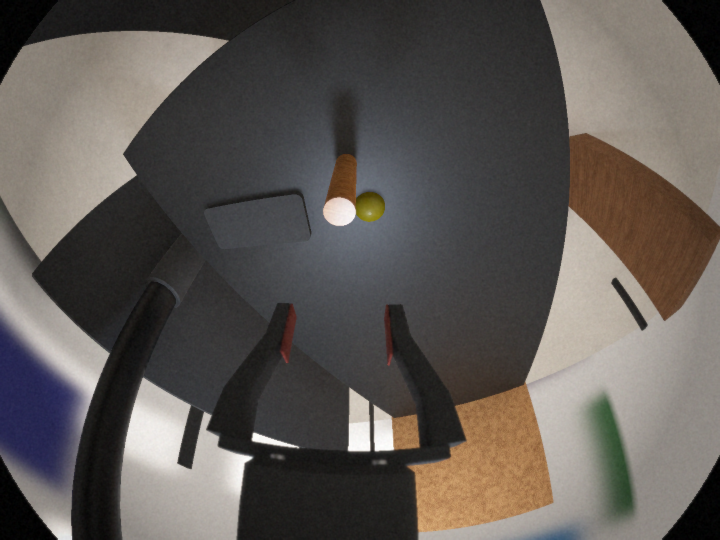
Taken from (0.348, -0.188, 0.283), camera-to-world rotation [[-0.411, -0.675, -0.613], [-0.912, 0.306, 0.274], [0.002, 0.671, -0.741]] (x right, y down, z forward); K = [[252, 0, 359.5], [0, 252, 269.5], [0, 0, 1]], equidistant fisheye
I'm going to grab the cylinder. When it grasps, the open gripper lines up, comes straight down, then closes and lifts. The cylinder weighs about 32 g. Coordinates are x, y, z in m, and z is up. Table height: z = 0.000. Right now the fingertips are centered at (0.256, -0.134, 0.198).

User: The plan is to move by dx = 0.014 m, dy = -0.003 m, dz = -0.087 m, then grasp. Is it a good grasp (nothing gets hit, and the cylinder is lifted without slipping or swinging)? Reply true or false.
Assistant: true
